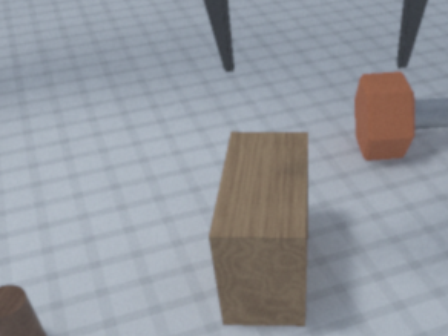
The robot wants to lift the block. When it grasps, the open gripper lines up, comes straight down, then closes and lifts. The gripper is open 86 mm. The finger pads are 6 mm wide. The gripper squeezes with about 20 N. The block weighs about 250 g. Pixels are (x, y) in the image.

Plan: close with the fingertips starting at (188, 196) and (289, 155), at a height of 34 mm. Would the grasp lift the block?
No.
